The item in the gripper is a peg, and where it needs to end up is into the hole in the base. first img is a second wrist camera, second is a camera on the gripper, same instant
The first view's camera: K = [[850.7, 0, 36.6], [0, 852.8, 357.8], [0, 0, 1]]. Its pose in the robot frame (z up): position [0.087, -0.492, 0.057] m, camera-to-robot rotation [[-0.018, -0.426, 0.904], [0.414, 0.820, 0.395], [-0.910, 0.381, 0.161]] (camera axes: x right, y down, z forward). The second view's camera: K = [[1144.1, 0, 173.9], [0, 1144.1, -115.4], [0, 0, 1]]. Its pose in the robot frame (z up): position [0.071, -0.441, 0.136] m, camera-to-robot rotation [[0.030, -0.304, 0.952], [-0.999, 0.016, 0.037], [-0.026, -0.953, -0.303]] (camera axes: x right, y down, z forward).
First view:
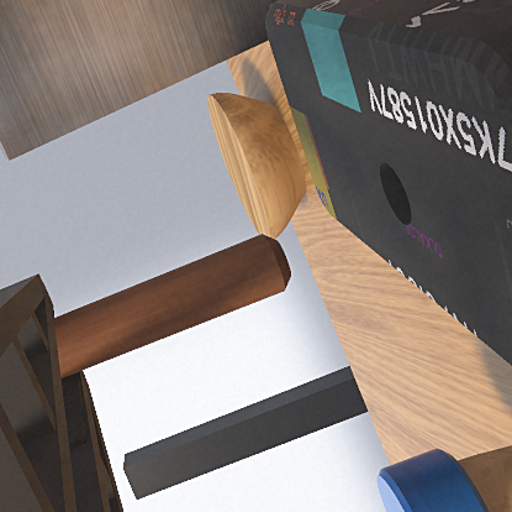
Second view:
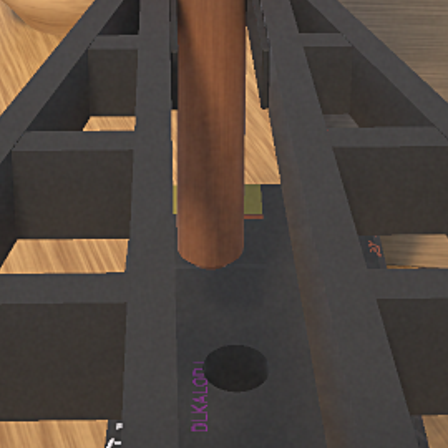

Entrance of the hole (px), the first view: (395, 194)
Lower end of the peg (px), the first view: (283, 258)
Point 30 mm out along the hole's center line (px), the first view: (195, 278)
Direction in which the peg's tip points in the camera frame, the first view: [0.92, -0.36, -0.16]
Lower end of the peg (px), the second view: (210, 256)
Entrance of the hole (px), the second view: (236, 367)
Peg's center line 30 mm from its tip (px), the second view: (211, 59)
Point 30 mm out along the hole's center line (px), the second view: (233, 181)
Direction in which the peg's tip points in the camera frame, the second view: [0.01, 0.95, 0.30]
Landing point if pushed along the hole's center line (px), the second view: (212, 357)
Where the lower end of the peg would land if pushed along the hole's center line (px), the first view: (395, 211)

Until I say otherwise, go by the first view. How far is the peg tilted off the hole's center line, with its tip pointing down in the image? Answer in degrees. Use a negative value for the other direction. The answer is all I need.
+1

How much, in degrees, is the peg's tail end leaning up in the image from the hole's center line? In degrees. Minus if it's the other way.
+1

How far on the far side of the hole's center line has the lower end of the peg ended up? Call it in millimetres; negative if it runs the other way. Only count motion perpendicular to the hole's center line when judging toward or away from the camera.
+3.2
